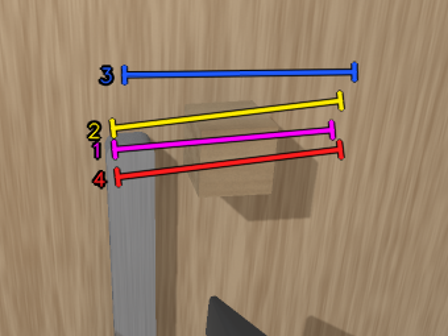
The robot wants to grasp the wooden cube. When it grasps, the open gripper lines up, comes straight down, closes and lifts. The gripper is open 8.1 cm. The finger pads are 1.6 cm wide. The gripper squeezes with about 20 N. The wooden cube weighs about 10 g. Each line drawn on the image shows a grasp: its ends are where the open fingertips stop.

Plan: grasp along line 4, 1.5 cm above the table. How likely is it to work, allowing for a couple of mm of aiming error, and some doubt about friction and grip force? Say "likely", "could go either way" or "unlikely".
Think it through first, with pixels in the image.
Open fingertips: (117, 177) and (340, 149)
Way in: clear.
The fingers overlap it by 1.0 cm from their tips.
Width at the pads: 2.6 cm
Once gripped, the pads press on it head-on.
Weight: about 10 g
Center of mass: (226, 147), 0.7 cm horizontally from the middle of where it's gripped
The pads can hold that.
Answer: likely
